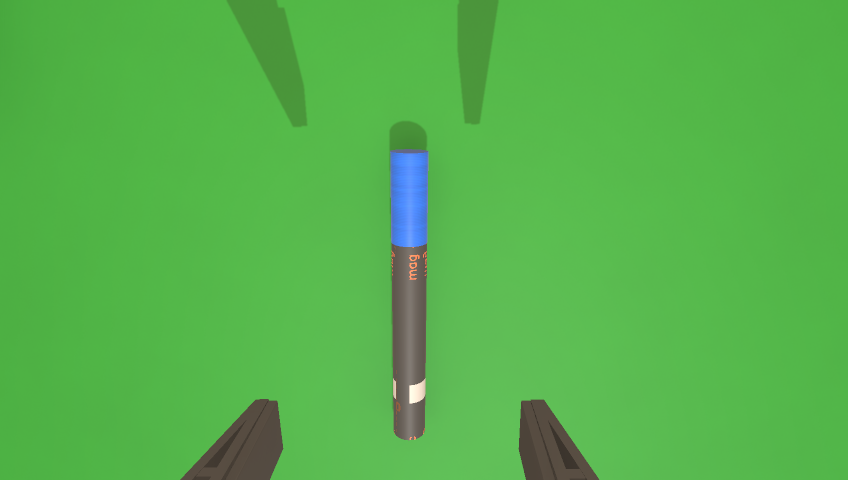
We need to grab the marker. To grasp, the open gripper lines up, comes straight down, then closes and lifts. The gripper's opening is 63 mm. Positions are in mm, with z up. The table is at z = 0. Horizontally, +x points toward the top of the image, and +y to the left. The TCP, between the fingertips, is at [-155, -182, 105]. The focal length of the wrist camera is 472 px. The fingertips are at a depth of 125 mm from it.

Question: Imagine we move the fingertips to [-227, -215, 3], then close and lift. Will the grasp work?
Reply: No

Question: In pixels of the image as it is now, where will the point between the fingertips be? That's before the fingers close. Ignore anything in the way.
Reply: [480, 411]

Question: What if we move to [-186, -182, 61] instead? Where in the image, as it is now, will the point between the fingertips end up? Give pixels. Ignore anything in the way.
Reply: [409, 415]

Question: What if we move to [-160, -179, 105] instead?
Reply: [388, 441]
